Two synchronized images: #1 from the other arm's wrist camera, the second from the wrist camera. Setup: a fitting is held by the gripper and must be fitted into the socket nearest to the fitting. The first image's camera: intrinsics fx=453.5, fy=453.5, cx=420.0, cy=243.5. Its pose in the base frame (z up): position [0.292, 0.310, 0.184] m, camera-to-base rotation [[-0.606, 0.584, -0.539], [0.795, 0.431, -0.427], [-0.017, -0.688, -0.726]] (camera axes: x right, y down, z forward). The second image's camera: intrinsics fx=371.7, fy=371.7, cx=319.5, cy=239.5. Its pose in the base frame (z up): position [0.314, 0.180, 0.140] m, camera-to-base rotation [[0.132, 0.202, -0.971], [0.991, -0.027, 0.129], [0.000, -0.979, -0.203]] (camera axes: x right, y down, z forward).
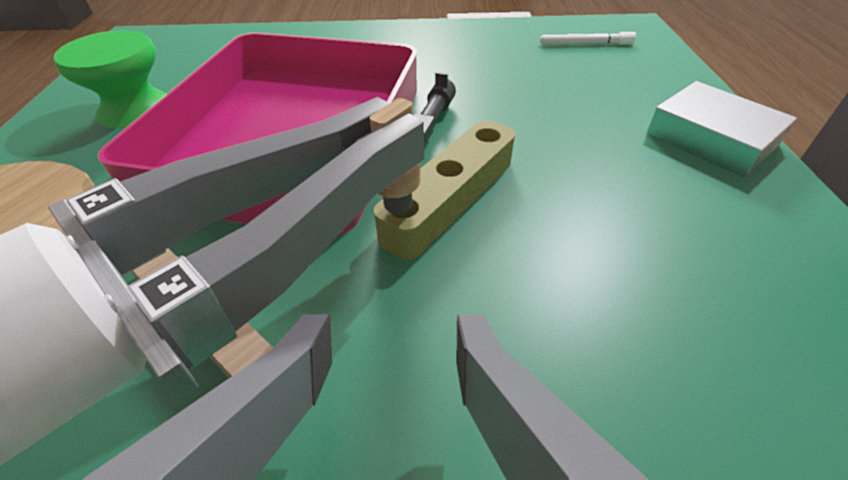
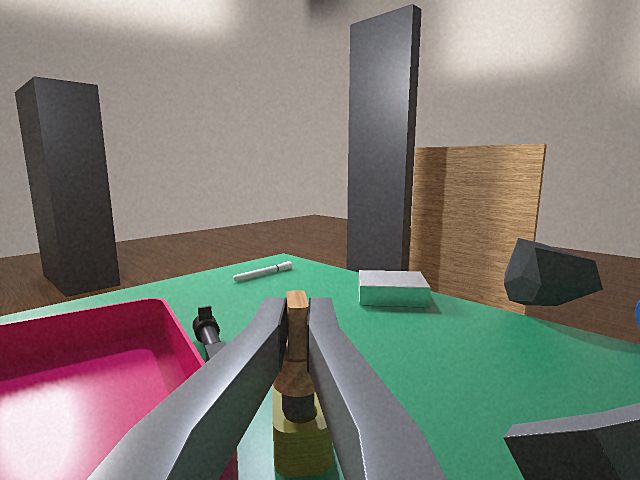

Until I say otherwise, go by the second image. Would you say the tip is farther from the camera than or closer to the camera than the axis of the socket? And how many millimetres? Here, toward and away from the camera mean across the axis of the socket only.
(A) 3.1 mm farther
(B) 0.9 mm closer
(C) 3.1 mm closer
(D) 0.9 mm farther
C

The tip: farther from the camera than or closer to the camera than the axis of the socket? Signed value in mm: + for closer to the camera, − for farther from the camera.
3.1
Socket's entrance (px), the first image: (403, 207)
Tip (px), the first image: (398, 204)
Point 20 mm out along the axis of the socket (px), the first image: (402, 177)
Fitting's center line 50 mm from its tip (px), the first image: (391, 119)
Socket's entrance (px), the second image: (300, 411)
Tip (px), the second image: (298, 408)
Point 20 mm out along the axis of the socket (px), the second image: (300, 373)
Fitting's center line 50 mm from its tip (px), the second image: (297, 308)
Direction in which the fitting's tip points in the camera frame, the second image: [0.00, 0.98, 0.20]
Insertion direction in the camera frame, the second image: [0.00, 0.98, 0.20]
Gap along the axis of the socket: 3.7 mm
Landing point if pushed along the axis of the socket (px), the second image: (298, 415)
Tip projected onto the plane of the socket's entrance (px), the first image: (398, 209)

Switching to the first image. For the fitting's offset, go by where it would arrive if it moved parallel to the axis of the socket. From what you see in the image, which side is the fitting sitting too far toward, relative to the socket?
The left
